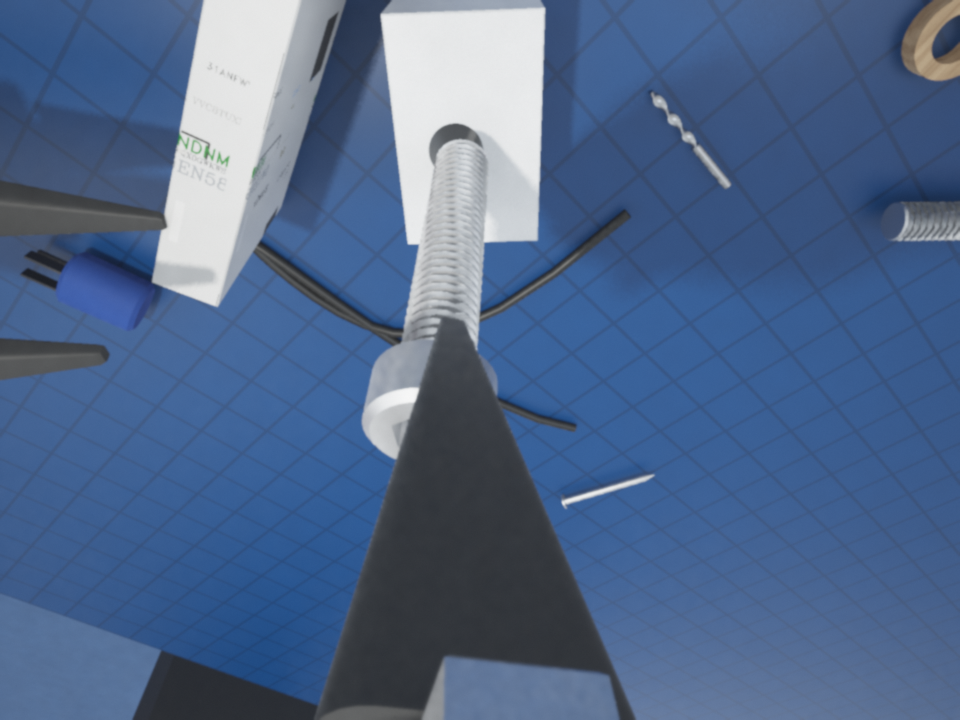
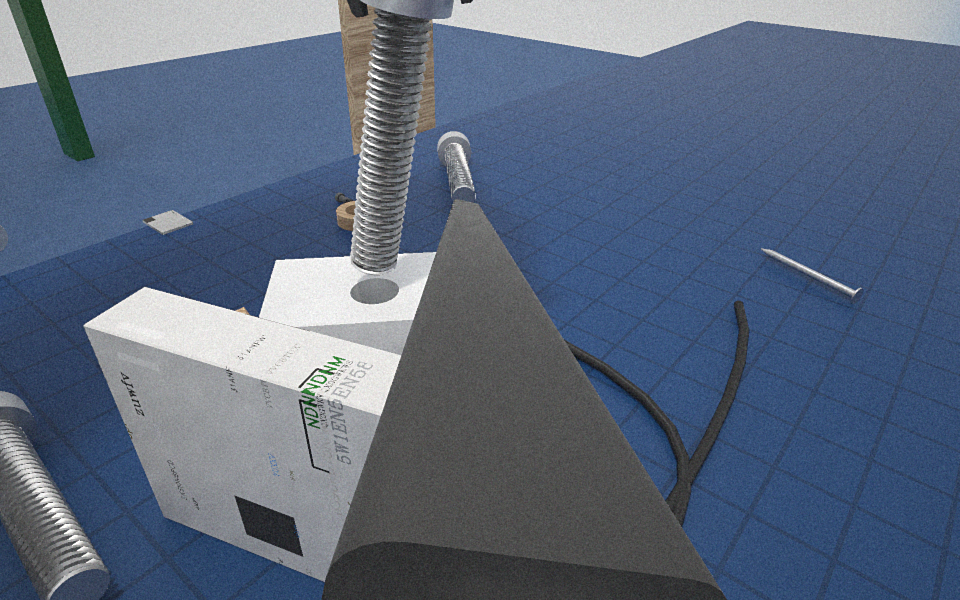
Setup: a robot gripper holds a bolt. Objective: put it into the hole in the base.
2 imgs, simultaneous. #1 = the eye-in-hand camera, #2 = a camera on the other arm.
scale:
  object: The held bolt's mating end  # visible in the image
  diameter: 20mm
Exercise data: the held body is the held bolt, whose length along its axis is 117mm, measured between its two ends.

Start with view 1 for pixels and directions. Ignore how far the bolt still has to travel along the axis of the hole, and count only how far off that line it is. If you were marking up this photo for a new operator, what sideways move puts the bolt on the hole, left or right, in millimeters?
Left, 2.6 mm
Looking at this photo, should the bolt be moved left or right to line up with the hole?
It should be moved left.
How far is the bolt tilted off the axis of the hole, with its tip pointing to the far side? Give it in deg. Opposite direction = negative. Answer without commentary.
-11
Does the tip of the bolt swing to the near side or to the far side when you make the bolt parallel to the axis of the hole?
Far side
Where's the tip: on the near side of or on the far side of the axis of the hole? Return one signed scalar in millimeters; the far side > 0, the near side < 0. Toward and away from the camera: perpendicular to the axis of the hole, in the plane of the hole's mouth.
0.1
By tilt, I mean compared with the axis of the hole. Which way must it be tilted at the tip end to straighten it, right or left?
left
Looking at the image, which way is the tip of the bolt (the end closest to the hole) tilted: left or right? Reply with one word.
right
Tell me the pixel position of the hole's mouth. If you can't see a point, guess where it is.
[456, 151]
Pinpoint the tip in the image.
[462, 163]
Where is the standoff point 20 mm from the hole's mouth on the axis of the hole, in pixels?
[454, 171]
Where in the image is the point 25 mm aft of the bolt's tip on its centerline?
[457, 203]
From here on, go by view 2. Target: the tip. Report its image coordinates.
[373, 263]
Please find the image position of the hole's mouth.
[374, 290]
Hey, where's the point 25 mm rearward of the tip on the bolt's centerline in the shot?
[379, 210]
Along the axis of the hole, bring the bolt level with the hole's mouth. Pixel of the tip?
[375, 287]
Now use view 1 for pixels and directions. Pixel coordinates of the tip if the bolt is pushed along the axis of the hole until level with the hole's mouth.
[462, 152]
